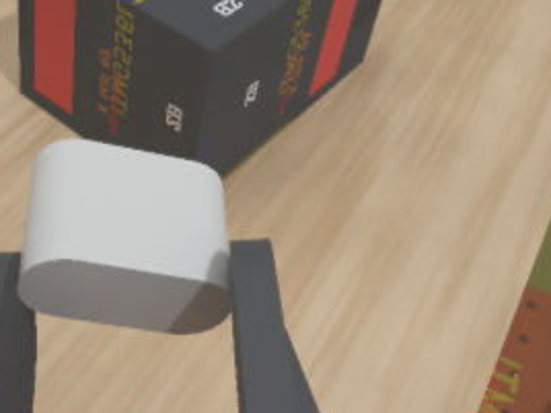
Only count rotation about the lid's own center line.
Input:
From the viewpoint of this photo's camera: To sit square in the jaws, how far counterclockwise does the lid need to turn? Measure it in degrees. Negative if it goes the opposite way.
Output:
21.3
